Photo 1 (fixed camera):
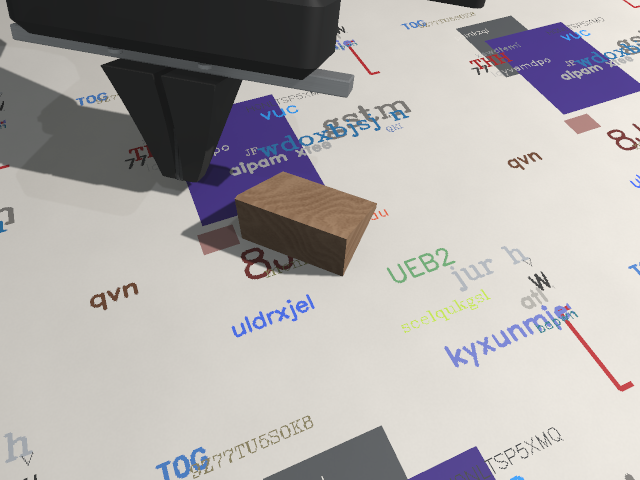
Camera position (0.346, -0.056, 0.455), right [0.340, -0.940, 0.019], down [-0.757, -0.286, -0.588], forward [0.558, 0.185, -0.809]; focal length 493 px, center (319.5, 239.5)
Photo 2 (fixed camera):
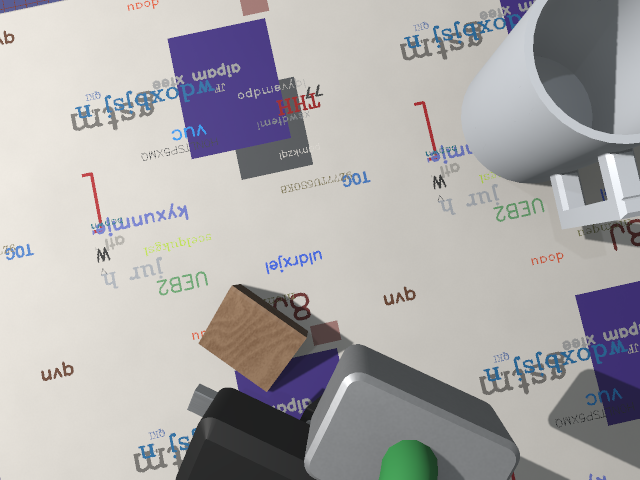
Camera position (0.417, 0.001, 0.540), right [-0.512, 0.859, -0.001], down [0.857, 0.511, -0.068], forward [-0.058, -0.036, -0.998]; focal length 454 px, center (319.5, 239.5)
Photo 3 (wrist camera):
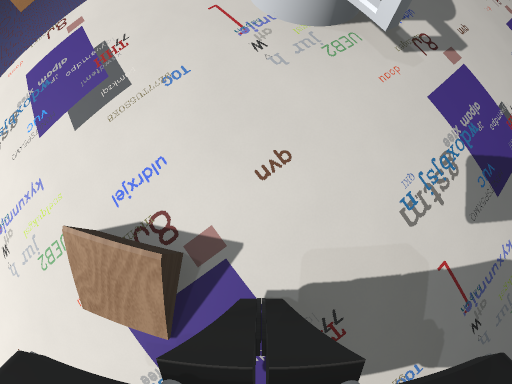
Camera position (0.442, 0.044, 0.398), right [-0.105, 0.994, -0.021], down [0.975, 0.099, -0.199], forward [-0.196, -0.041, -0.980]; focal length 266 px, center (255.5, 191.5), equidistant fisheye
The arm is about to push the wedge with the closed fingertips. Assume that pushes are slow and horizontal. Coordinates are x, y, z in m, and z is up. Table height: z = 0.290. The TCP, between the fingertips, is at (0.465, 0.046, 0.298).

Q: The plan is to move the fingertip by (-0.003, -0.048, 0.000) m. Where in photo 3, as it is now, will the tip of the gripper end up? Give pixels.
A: (143, 279)

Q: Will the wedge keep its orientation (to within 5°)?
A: Yes
